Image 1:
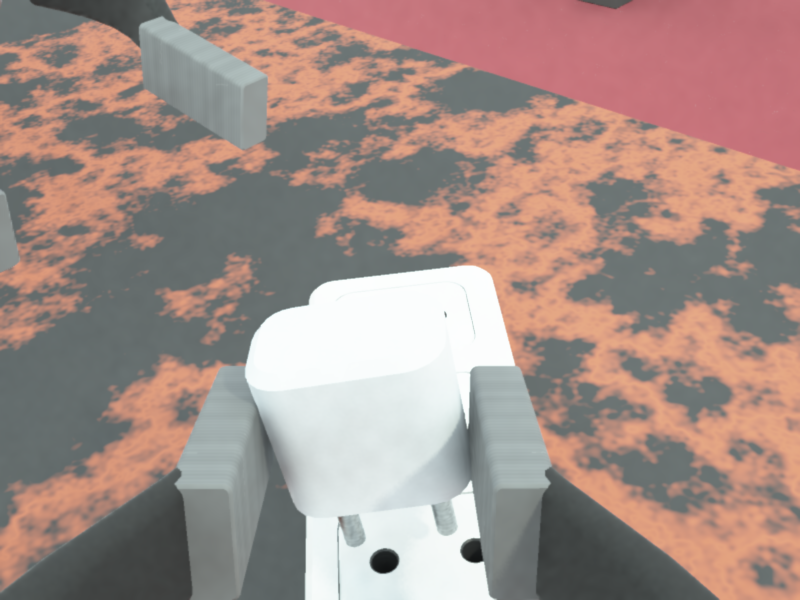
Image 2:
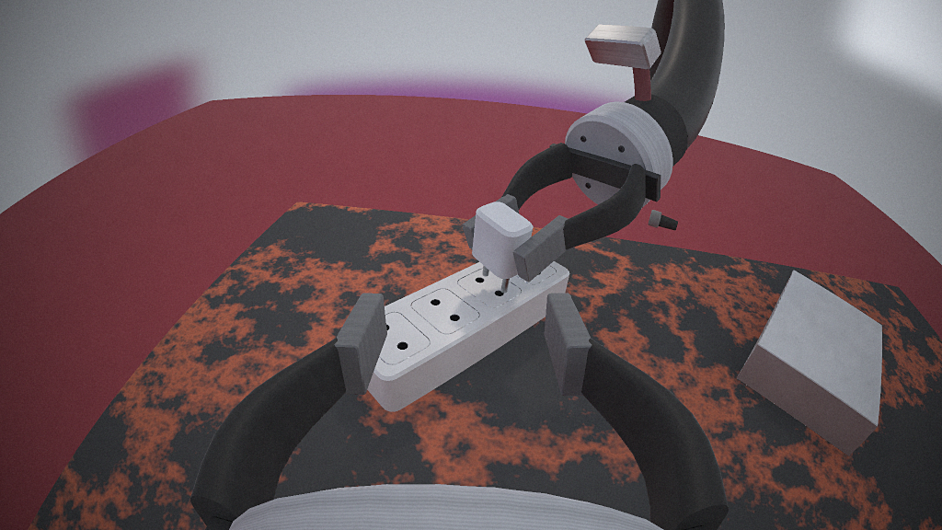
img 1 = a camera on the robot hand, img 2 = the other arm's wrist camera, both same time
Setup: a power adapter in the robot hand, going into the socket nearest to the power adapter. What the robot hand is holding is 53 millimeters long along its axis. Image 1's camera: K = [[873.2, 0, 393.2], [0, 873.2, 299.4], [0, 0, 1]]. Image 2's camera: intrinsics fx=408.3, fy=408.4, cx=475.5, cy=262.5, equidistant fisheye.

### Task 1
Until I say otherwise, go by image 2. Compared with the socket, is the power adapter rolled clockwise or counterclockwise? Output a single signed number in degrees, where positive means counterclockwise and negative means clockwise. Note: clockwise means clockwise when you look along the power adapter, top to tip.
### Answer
-4
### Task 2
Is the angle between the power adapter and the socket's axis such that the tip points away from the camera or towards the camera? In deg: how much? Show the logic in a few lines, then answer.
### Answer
Tip at (494, 282)
50 mm back along its center line: (503, 220)
If it were straight, that would be at (501, 215)
The difference has a component of 4.2 px towards the camera
At about 0.77 px/mm, that's 4.2 / 0.77 = 5.5 mm
Its top leans asin(5.5 / 50) = 6° that way, so its tip points away from the camera
Answer: 6° away
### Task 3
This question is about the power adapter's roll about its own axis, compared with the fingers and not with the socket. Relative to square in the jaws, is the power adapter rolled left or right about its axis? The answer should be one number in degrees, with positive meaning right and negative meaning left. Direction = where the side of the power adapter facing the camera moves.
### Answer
-1
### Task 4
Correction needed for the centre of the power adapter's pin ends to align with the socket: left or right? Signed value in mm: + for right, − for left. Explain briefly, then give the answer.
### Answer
Tip at (494, 282), socket at (489, 286)
Gap along the axis ≈ 6.7 mm
Pushed straight in, it lands at (493, 290)
Its miss has a component of 4.8 px right
Scale that way ≈ 1.48 px/mm
Offset = 4.8 / 1.48 = 3.2 mm
Answer: -3.2
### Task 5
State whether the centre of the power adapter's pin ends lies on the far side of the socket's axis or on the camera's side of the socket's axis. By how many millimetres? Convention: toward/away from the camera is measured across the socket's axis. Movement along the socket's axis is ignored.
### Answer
4.2 mm to the camera's side
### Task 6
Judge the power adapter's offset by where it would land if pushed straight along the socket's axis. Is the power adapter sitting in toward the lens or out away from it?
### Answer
in
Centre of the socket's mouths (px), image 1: (429, 555)
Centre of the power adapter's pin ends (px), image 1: (401, 534)
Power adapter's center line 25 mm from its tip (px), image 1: (376, 447)
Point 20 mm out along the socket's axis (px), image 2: (491, 262)
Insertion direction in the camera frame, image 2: [-0.06, 0.83, 0.56]
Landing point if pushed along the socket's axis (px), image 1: (404, 554)
